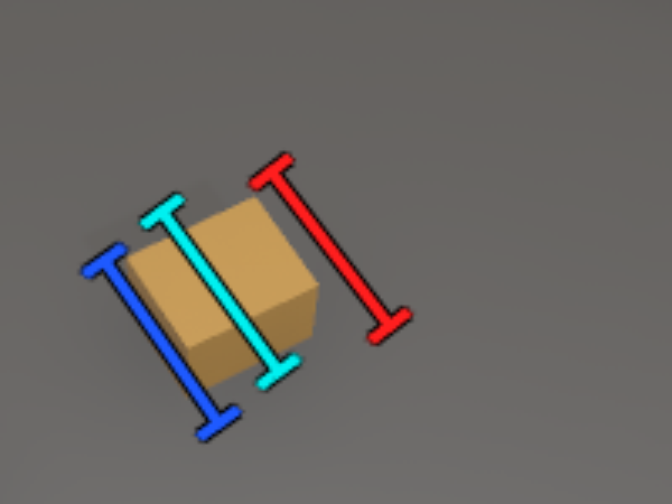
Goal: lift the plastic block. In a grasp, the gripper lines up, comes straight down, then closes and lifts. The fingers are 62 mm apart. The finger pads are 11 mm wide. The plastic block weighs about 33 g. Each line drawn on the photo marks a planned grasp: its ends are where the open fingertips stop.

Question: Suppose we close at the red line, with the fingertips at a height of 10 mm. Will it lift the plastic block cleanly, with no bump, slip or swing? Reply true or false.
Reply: false
